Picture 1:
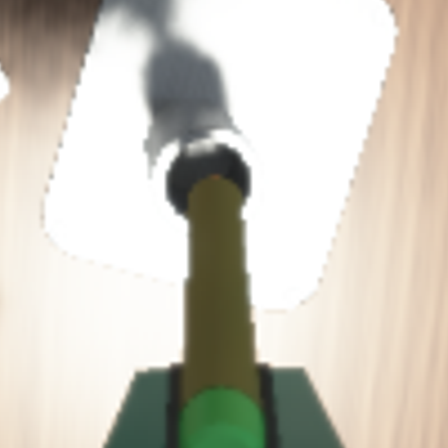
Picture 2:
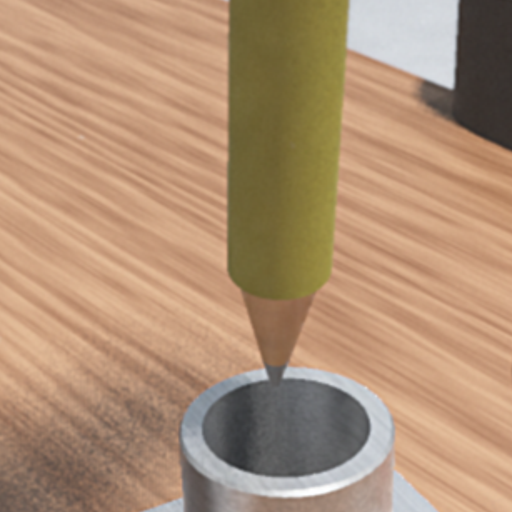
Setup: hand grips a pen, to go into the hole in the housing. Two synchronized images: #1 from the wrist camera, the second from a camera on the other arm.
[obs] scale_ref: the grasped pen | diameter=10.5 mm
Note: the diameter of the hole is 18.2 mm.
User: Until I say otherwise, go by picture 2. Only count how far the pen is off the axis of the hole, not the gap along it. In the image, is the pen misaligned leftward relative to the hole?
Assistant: Yes

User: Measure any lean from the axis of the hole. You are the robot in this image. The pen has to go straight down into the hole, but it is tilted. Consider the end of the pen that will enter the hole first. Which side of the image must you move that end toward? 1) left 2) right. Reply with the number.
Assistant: 2

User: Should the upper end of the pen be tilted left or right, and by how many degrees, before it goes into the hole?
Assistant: Left, 3 degrees

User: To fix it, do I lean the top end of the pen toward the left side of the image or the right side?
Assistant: Left side

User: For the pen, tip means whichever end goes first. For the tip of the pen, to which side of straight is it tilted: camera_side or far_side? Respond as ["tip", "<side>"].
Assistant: ["tip", "far_side"]

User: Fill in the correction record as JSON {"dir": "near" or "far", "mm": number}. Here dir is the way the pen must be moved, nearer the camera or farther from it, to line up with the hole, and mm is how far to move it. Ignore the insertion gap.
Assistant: {"dir": "near", "mm": 2.4}
